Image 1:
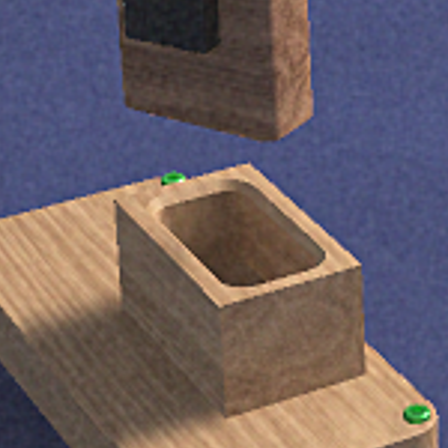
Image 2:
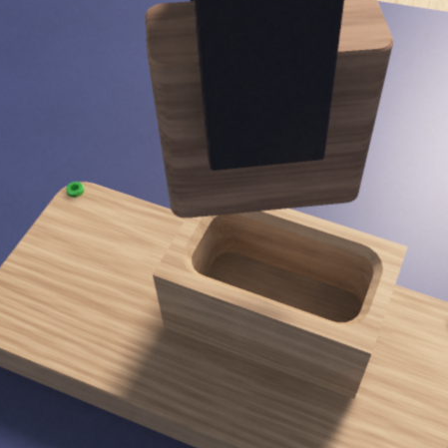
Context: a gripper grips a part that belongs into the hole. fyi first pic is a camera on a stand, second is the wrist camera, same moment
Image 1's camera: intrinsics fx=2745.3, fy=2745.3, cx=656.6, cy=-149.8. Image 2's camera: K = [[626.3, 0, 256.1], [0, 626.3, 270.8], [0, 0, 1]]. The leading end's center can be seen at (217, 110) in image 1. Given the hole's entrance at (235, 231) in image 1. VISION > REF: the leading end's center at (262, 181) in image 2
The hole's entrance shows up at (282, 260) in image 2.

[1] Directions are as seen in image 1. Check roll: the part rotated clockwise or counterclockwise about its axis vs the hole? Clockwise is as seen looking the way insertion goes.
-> counterclockwise
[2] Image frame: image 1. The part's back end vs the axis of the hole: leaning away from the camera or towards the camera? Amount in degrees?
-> 0 deg
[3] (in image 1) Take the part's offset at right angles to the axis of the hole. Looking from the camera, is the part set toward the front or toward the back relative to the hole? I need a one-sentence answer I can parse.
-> It is set toward the back.
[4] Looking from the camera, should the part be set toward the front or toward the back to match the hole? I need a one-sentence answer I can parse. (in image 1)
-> It should be set toward the front.
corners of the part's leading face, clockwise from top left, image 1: (120, 106), (166, 78), (315, 114), (272, 144)
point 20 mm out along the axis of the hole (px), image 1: (230, 149)
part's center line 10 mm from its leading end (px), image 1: (215, 69)
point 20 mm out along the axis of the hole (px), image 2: (286, 210)
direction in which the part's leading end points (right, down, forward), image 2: [-0.02, 0.55, 0.83]
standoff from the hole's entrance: 26.8 mm
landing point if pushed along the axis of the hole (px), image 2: (259, 251)
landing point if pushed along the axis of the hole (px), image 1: (224, 219)
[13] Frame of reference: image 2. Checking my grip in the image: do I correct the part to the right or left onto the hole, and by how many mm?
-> Right, 6.0 mm
